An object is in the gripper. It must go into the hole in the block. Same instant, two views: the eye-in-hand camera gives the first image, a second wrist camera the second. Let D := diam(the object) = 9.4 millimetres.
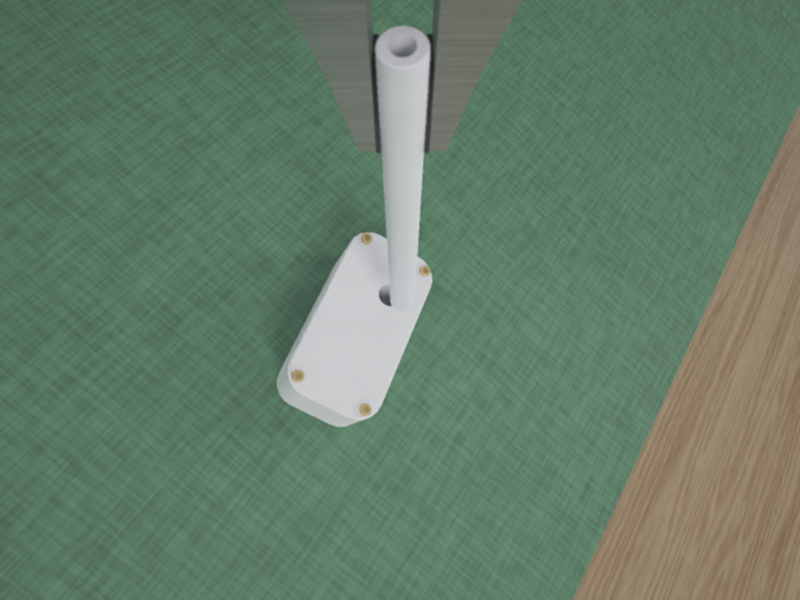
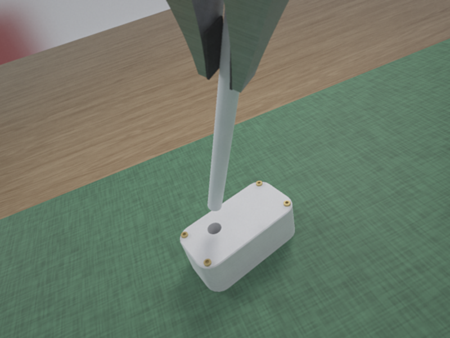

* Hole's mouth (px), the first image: (389, 295)
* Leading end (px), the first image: (402, 300)
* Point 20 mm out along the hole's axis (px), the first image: (406, 279)
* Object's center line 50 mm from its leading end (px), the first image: (402, 246)
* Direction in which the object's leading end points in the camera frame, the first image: [0.01, 0.33, 0.94]
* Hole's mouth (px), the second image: (214, 228)
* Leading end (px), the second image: (214, 205)
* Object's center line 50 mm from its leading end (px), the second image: (220, 155)
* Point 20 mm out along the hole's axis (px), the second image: (207, 208)
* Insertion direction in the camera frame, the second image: [0.21, 0.75, 0.63]
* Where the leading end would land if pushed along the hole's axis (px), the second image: (219, 220)
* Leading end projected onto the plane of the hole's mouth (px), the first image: (389, 311)

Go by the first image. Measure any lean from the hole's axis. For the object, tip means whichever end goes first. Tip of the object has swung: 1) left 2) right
2

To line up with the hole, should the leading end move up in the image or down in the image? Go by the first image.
Up

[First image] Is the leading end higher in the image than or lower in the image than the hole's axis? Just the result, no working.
Lower

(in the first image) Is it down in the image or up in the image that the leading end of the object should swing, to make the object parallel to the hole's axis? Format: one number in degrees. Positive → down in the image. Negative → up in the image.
-1

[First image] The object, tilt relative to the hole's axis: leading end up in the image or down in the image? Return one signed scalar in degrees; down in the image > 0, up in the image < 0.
1
